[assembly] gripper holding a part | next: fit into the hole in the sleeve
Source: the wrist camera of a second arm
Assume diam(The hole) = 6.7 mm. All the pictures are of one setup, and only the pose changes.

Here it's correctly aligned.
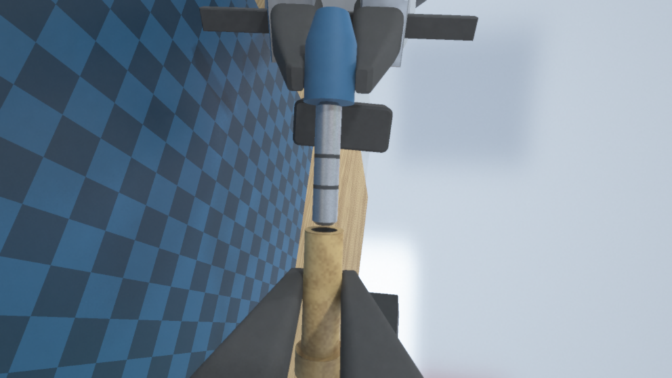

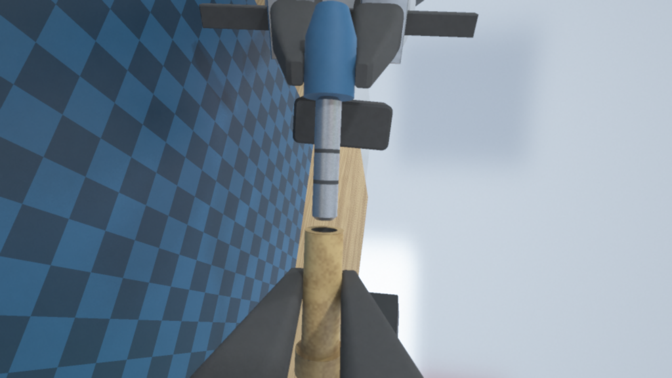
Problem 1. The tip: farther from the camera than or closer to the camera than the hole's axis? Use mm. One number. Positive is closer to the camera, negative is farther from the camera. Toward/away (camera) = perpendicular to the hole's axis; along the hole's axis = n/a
0
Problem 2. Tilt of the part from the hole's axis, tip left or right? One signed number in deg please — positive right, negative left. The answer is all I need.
0
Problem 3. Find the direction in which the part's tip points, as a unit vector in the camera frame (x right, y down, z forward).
[-0.04, 1.00, 0.09]

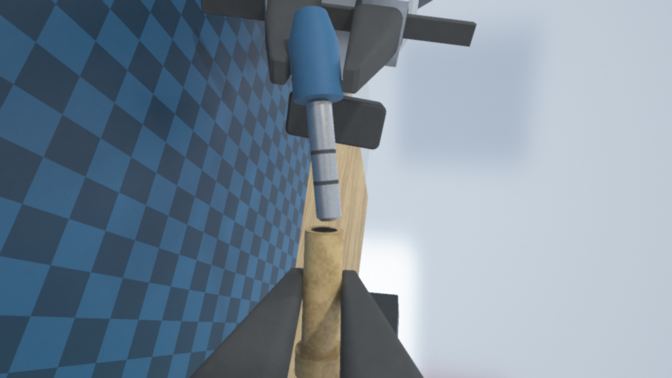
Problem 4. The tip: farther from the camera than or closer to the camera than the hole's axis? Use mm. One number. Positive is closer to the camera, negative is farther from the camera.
0
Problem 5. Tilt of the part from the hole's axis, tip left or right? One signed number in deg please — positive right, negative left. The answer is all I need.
7
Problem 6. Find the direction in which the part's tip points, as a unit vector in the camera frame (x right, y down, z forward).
[0.09, 0.99, 0.05]
